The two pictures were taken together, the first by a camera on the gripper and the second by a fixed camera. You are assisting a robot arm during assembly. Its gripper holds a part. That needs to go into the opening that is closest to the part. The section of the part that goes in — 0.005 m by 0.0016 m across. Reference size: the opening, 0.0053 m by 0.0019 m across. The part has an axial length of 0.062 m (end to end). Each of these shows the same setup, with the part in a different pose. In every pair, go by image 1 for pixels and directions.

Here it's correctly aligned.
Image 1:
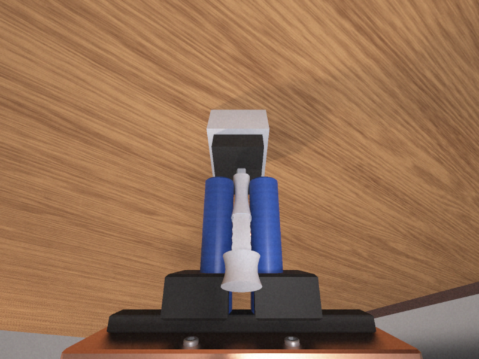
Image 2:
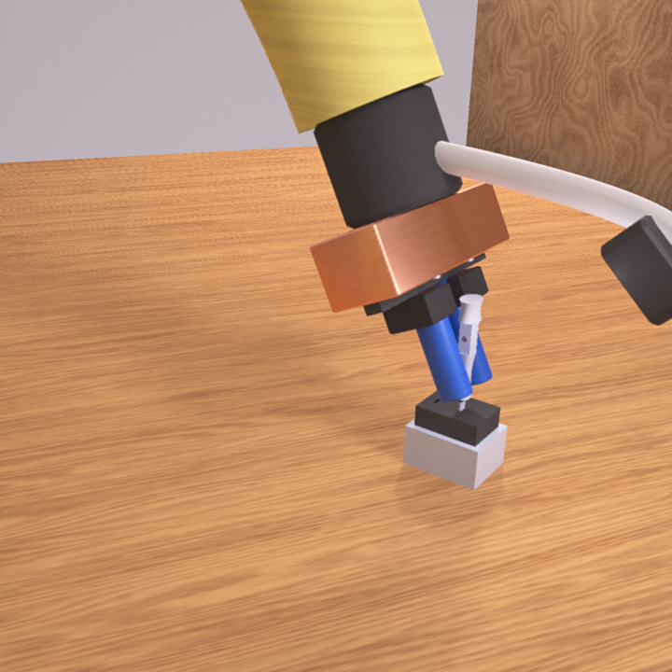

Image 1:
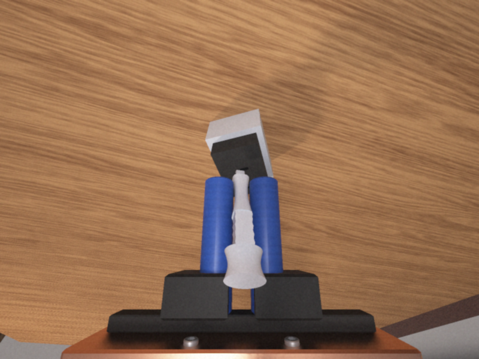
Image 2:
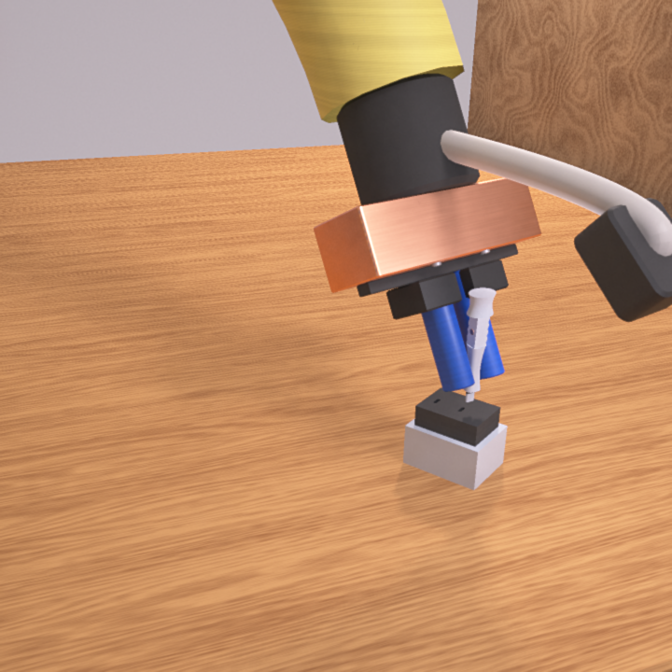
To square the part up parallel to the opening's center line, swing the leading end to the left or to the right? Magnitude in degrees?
Right, 2°
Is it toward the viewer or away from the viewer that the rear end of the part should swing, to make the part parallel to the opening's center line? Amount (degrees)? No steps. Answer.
Away, 4°
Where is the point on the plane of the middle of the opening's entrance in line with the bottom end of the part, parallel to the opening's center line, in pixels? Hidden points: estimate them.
(240, 165)
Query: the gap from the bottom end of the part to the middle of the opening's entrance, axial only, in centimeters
0.56 cm

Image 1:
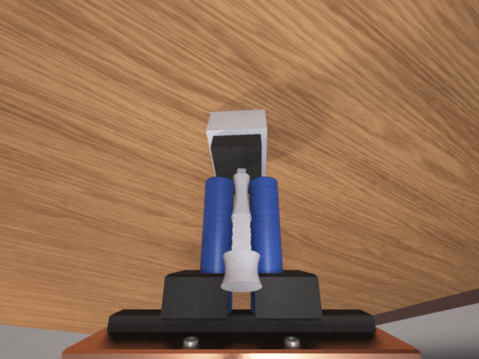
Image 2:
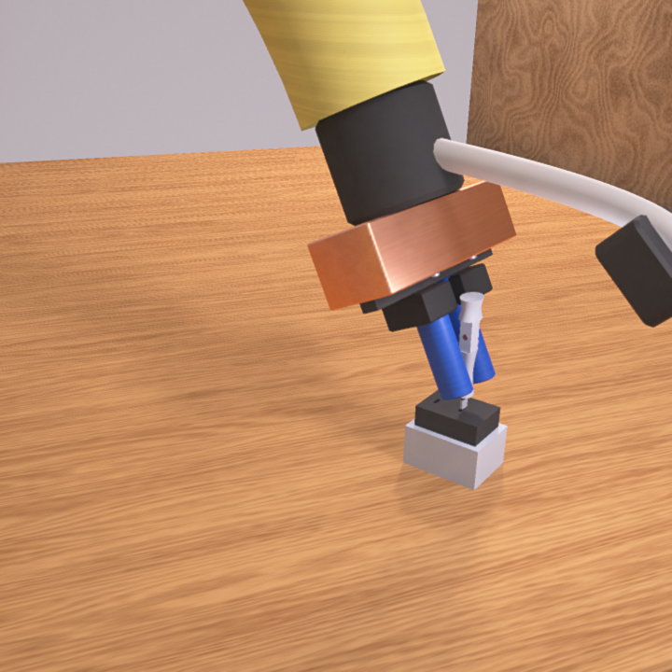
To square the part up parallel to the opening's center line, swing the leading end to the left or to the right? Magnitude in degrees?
Right, 1°
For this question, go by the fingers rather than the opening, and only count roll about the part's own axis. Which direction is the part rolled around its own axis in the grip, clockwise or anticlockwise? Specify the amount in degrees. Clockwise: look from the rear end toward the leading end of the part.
0°
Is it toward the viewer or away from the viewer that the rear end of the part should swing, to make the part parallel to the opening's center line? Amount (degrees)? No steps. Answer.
0°
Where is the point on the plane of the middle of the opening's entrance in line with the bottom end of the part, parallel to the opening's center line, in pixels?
(241, 167)
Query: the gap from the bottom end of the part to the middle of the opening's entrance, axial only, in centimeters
0.19 cm

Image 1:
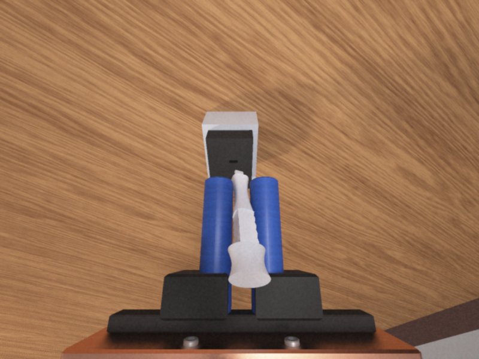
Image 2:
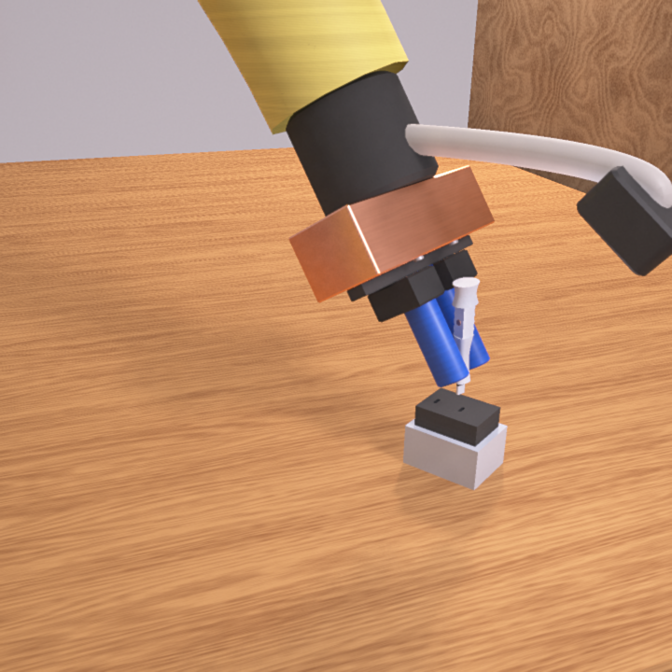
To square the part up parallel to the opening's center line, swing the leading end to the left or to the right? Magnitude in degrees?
Right, 4°
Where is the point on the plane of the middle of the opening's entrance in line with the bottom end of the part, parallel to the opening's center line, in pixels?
(238, 161)
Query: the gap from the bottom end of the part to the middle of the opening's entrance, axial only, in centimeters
1.10 cm
